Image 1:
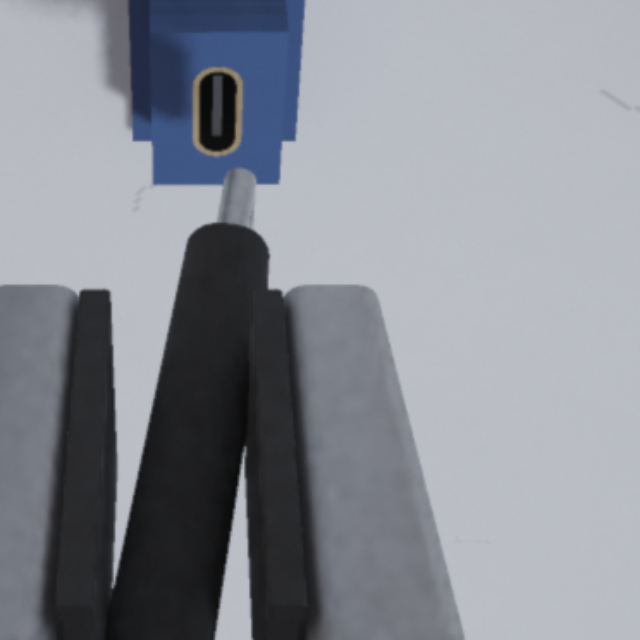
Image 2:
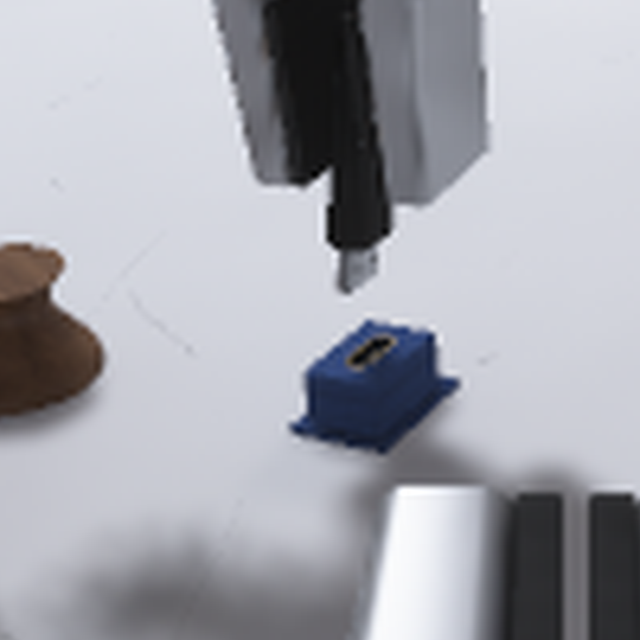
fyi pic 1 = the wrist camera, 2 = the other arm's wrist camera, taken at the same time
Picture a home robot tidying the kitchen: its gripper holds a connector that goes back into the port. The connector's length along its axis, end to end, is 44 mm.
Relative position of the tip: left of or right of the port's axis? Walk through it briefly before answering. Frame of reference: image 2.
Tip at x=356, y=282, port at x=370, y=351
Gap along the axis ≈ 10.0 mm
Pushed straight in, it lands at x=363, y=347
Its miss has a component of 5.9 px left
Scale that way ≈ 7.18 px/mm
Offset = 5.9 / 7.18 = 0.8 mm
So: Left
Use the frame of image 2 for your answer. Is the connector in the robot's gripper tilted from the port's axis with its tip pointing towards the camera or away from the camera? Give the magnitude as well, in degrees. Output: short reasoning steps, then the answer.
If it were straight, the connector would be seen about 66° from end-on
It's seen about 62° from end-on
Its back end leans 66 - 62 = 4° towards the camera, so its tip points away from the camera
So: Away, 4°
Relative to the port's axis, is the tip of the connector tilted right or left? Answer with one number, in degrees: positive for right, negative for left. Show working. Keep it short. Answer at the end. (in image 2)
Tip at x=356, y=282
10 mm back along its center line: x=360, y=217
If it were straight, that would be at x=349, y=215
The difference has a component of 10.7 px right
At about 7.38 px/mm, that's 10.7 / 7.38 = 1.4 mm
Its back end leans asin(1.4 / 10) = 8° that way, so its tip points left
So: -8
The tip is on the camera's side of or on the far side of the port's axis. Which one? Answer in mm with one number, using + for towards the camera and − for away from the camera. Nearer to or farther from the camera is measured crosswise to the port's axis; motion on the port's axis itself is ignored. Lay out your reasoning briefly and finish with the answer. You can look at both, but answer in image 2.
Image 2: tip at x=356, y=282, port at x=370, y=351
Image 1: tip at x=239, y=203, port at x=217, y=112
Let g be the gap along the axis, d the offset away from image 2's camera, and s the offset to the right in image 2
s ≈ -0.8 mm
In image 2 it looks 9.7 mm out along the axis: 0.9 g + 0.44 d = 9.7
In image 1 it looks 1.6 mm across the axis (right is positive): 0.53 d - 0.85 s = 1.6
Solving: g = 9.9 mm, d = 1.7 mm
So: -1.7
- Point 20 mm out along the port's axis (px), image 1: x=222, y=287
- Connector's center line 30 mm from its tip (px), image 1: x=181, y=525
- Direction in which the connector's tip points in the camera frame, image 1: [0.16, -0.69, 0.70]
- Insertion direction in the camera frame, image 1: [0.00, -0.68, 0.73]
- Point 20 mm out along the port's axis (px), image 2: x=356, y=220
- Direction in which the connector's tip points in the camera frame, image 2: [-0.10, 0.87, 0.48]
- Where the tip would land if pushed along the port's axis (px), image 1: x=236, y=120
